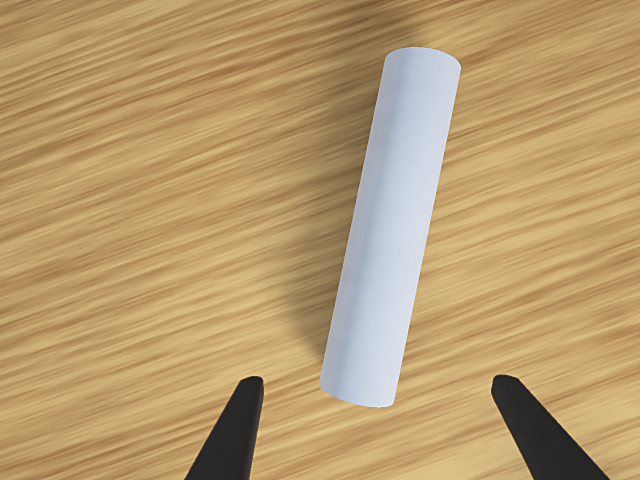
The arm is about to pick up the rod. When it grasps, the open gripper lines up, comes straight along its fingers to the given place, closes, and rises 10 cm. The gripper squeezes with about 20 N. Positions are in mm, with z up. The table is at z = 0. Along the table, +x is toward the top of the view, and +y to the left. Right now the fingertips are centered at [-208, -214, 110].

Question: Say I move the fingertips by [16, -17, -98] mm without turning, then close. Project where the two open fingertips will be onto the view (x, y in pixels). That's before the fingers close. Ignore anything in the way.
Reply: [327, 287] and [448, 286]

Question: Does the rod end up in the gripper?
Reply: Yes

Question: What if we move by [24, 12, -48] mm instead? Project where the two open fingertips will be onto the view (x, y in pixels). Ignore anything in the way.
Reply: [248, 279] and [407, 278]

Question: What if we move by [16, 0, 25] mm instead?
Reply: [246, 347] and [539, 345]

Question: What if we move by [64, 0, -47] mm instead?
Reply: [281, 169] and [440, 168]

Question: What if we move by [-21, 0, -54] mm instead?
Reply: [283, 398] and [437, 397]

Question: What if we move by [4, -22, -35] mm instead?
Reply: [342, 341] and [515, 340]

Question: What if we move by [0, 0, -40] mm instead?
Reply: [279, 350] and [447, 348]
